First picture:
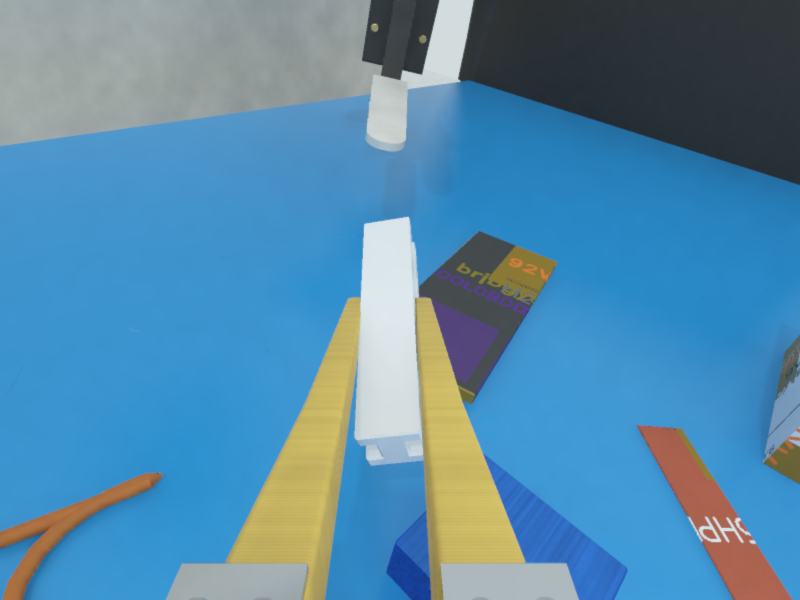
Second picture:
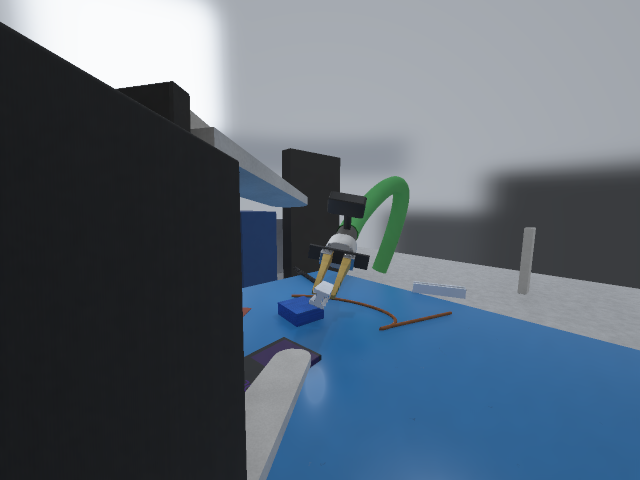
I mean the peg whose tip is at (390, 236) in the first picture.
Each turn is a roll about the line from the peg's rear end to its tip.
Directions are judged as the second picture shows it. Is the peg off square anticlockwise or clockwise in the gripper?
Clockwise
